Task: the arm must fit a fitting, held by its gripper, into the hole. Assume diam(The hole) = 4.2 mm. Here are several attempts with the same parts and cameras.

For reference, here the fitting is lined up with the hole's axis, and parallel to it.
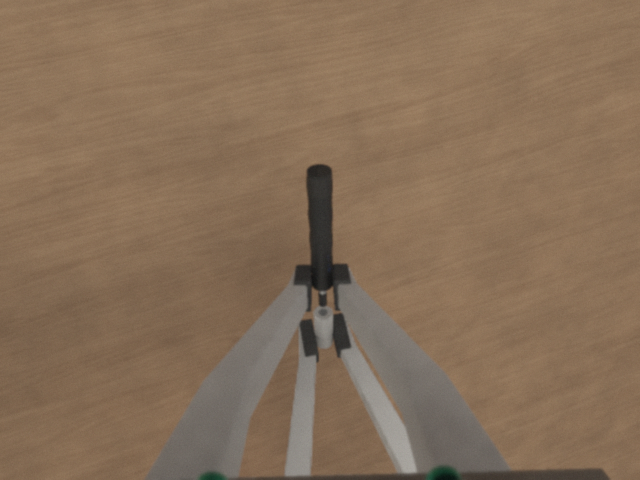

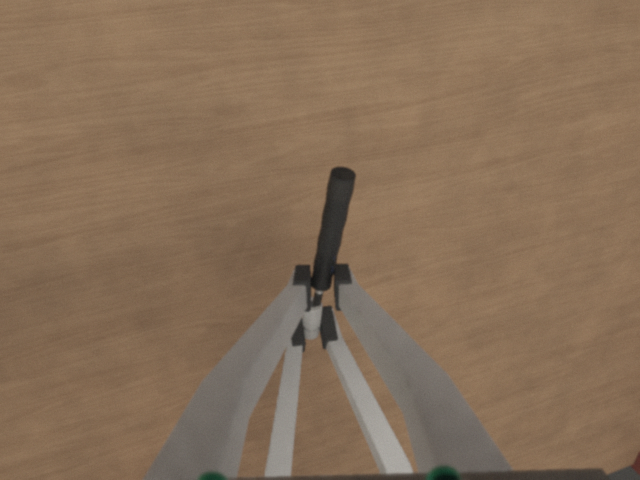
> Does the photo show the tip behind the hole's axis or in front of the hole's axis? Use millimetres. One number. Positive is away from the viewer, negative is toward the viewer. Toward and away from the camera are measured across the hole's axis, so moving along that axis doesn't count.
-4.0
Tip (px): x=316, y=303
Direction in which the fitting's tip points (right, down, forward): [-0.13, 0.73, 0.67]

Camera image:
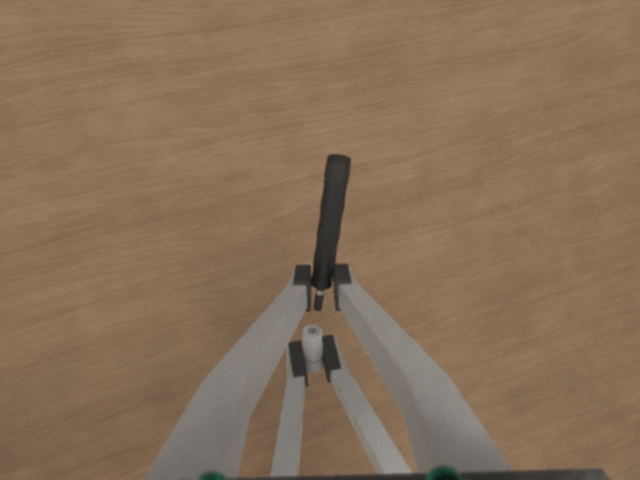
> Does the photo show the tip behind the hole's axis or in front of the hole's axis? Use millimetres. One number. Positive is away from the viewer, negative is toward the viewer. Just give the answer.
+0.8
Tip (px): x=317, y=308
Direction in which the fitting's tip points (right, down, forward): [-0.11, 0.86, 0.49]

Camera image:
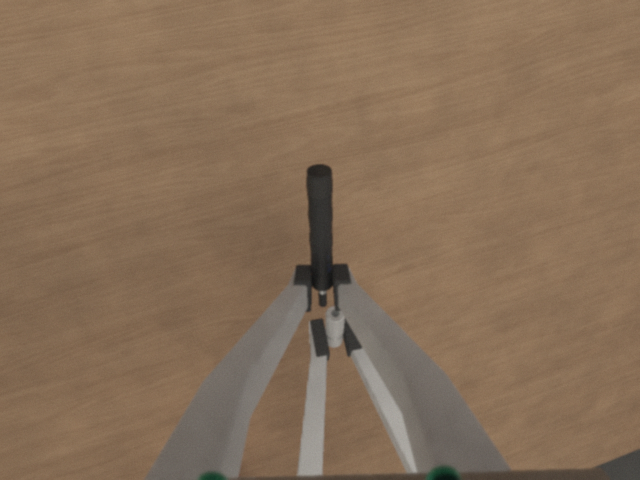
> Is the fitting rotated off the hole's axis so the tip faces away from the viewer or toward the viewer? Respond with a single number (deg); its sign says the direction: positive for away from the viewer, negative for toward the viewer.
-4
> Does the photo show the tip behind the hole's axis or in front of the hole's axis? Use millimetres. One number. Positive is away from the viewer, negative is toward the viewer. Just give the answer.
+0.5
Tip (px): x=322, y=304
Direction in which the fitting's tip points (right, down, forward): [0.02, 0.75, 0.66]

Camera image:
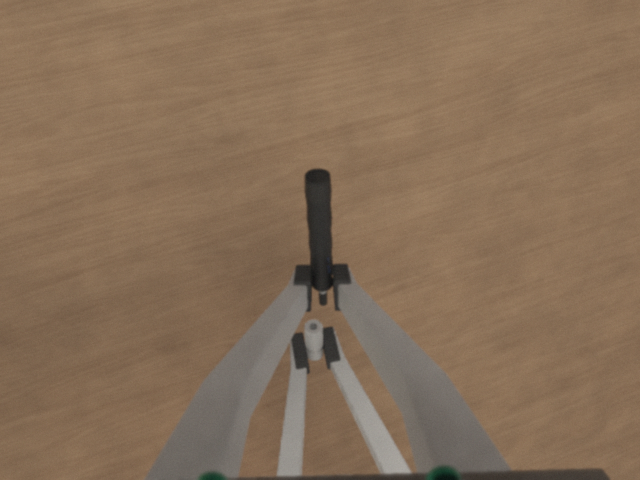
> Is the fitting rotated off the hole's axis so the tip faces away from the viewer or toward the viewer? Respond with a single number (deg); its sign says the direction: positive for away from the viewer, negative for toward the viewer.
+3
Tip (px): x=323, y=302
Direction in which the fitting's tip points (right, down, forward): [0.03, 0.72, 0.70]

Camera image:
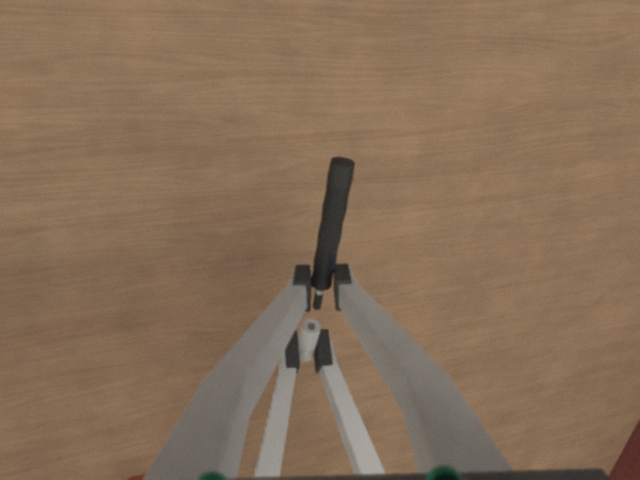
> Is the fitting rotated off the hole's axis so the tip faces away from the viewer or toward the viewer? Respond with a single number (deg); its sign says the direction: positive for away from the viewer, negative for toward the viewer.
-7
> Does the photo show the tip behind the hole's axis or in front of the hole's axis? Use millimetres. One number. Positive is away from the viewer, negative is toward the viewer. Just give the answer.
+1.3
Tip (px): x=316, y=307
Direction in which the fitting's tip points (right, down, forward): [-0.14, 0.83, 0.54]

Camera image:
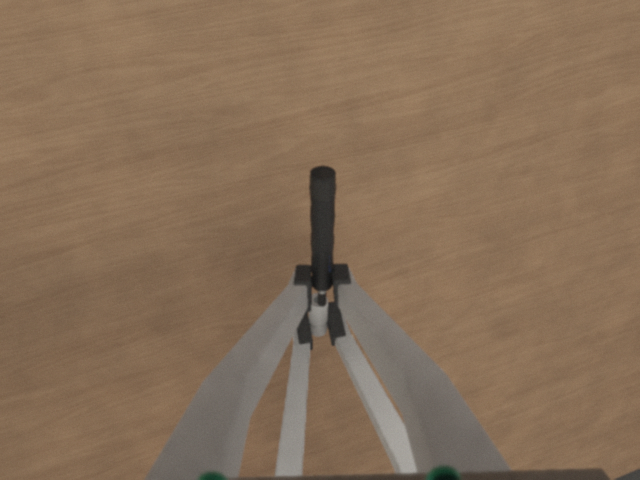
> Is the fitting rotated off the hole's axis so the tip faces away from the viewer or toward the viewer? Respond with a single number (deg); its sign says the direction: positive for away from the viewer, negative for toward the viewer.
0
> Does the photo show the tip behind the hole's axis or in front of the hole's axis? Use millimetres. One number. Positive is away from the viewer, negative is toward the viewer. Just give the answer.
-2.2
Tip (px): x=322, y=303
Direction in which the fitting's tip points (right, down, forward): [0.00, 0.74, 0.68]

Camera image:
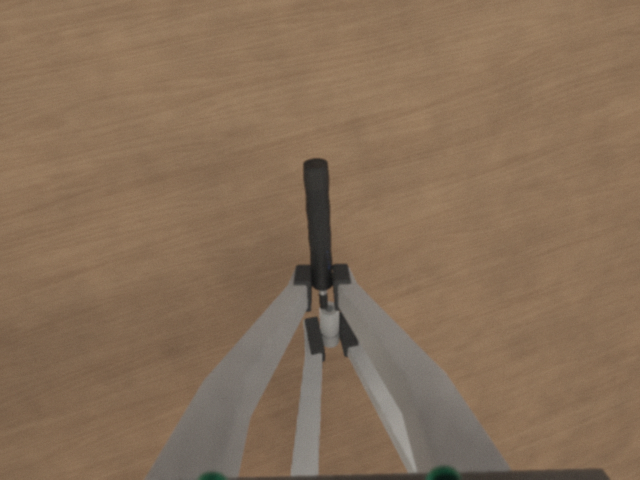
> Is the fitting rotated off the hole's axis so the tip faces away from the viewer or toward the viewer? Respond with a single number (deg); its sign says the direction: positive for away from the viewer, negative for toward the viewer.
-3
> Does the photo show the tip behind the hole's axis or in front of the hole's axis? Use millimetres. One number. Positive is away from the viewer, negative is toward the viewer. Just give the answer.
+0.1
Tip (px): x=323, y=306
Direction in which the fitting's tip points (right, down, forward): [0.05, 0.81, 0.58]
